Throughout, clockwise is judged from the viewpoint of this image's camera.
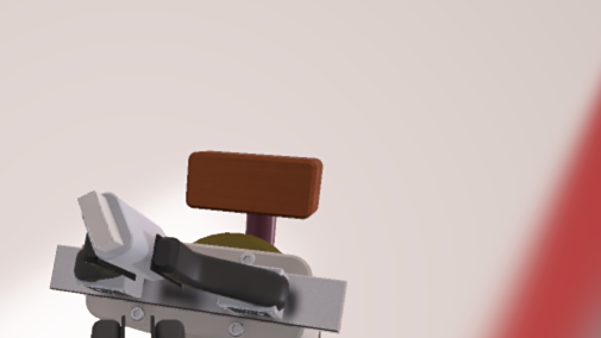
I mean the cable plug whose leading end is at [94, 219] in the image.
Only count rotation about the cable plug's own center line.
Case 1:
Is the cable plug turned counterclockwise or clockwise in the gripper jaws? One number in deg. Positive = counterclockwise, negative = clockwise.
32
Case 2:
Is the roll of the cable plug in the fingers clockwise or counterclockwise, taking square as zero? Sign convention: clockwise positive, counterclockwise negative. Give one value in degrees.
-32
